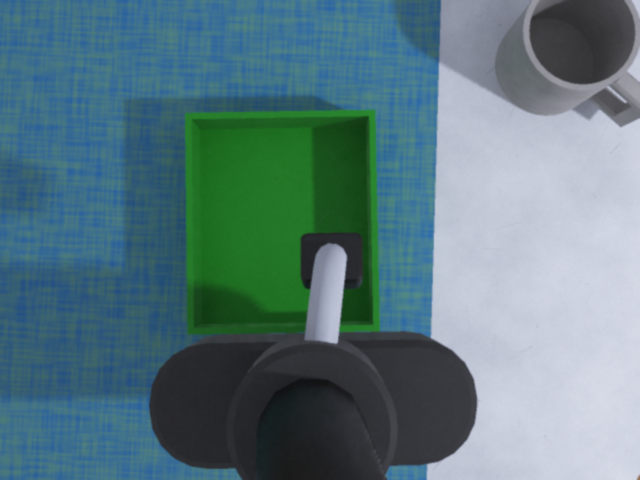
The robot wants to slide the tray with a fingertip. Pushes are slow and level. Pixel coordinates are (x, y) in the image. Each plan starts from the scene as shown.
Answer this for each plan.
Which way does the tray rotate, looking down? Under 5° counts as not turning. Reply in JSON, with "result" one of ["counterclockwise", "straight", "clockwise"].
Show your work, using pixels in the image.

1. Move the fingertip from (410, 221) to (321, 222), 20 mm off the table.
Center of mass: (283, 224)
The line of the push goes through the center of mass.
That leaves almost no lever to turn it.
Answer: {"result": "straight"}

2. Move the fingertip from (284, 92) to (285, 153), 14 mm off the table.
Center of mass: (283, 224)
Looking along the push, its line passes 2 mm left of the center of mass.
That leaves almost no lever to turn it.
Answer: {"result": "straight"}

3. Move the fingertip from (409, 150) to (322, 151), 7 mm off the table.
Center of mass: (283, 224)
Looking along the push, its line passes 48 mm right of the center of mass.
Pushing on the right turns it counterclockwise.
Answer: {"result": "counterclockwise"}
